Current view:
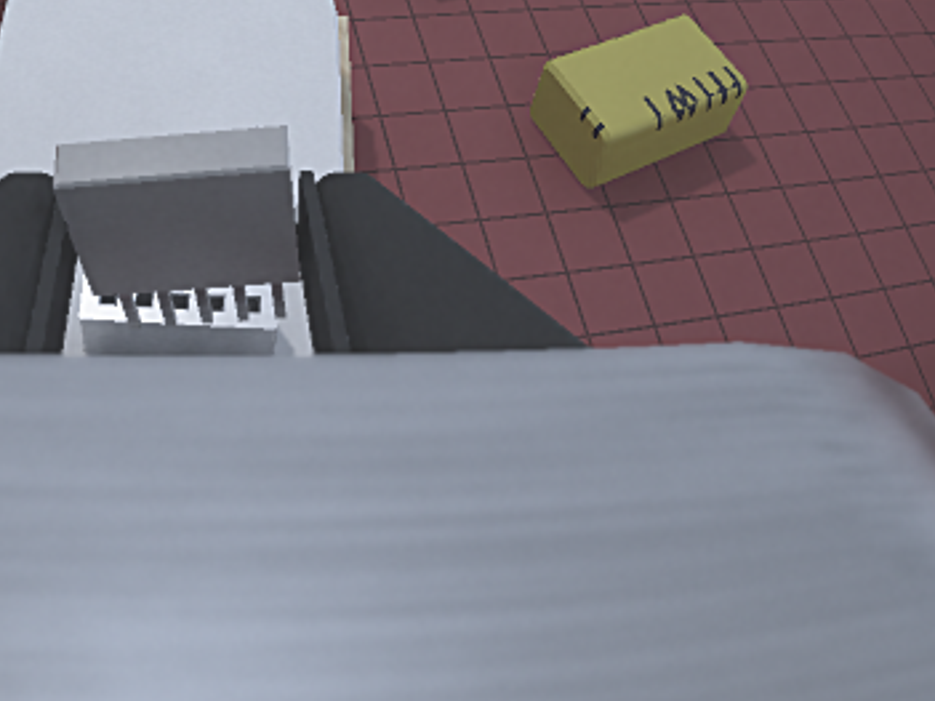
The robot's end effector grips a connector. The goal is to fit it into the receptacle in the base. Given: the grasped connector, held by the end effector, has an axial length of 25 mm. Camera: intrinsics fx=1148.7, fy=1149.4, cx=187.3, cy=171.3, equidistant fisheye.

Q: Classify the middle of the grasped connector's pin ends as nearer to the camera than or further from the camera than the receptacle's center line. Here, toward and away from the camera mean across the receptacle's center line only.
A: nearer

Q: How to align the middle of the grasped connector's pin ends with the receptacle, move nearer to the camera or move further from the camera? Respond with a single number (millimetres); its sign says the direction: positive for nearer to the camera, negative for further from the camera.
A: -3

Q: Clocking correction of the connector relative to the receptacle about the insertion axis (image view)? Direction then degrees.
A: CW 3 deg

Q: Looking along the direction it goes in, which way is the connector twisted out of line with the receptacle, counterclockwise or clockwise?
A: It's twisted 3° counterclockwise out of line.

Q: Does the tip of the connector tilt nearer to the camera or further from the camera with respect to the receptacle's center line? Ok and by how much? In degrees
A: 0°

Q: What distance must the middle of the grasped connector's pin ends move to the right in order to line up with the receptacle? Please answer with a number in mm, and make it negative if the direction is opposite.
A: -3
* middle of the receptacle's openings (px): [179, 300]
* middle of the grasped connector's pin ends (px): [207, 319]
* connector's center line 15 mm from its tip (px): [186, 229]
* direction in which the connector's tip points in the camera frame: [0.13, 0.61, 0.78]
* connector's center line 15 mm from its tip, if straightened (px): [210, 229]
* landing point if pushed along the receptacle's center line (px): [207, 325]
